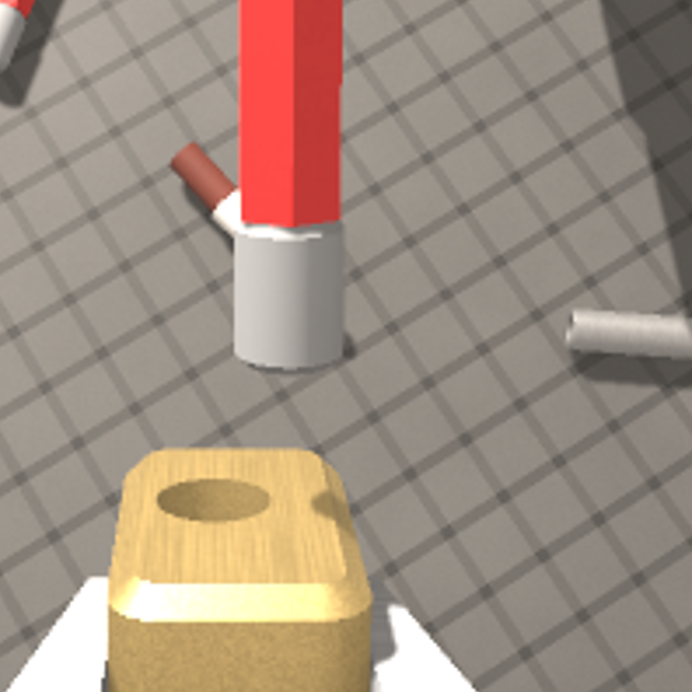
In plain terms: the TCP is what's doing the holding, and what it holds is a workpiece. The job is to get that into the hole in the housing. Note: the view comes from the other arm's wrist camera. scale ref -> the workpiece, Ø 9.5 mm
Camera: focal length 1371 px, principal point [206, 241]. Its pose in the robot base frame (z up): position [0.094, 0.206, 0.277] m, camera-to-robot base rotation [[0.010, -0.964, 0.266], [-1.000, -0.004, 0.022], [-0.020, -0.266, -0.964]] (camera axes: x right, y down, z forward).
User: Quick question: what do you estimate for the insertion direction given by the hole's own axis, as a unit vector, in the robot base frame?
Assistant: [-0.89, 0.00, -0.45]
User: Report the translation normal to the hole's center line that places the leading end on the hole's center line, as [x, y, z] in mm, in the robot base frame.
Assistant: [1.8, 6.6, -3.6]
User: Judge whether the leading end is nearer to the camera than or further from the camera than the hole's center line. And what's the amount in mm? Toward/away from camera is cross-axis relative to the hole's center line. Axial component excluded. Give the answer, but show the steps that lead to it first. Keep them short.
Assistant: Leading end at [288, 361], hole at [213, 499]
Gap along the axis ≈ 14.5 mm
Pushed straight in, it lands at [286, 517]
Its miss has a component of 16.7 px nearer to the camera
Scale that way ≈ 4.21 px/mm
Offset = 16.7 / 4.21 = 4.0 mm
Answer: 4.0 mm nearer
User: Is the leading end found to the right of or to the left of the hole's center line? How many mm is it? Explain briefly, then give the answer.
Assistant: Leading end at [288, 361], hole at [213, 499]
Gap along the axis ≈ 14.5 mm
Pushed straight in, it lands at [286, 517]
Its miss has a component of 73.1 px to the right
Scale that way ≈ 10.98 px/mm
Offset = 73.1 / 10.98 = 6.7 mm
Answer: 6.7 mm right
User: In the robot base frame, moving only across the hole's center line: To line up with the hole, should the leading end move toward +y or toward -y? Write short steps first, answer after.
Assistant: Move to the right ≈ -6.7 mm, along [0.00, -1.00, 0.01]
Move further from the camera ≈ 4.0 mm, along [0.45, -0.01, -0.89]
y: -6.7 × -1.0 + 4.0 × -0.01 = 6.7 mm
Answer: +y
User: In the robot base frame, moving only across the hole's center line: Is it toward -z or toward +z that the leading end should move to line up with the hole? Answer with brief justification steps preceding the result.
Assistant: Move to the right ≈ -6.7 mm, along [0.00, -1.00, 0.01]
Move further from the camera ≈ 4.0 mm, along [0.45, -0.01, -0.89]
z: -6.7 × 0.01 + 4.0 × -0.89 = -3.6 mm
Answer: -z
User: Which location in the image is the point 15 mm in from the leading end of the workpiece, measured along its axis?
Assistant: [289, 193]
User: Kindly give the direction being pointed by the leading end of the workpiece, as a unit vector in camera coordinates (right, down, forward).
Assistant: [0.01, 0.97, 0.23]
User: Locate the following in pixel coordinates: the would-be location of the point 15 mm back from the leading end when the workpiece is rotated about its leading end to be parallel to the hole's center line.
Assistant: [290, 192]
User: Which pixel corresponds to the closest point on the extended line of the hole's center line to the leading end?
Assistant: [213, 348]
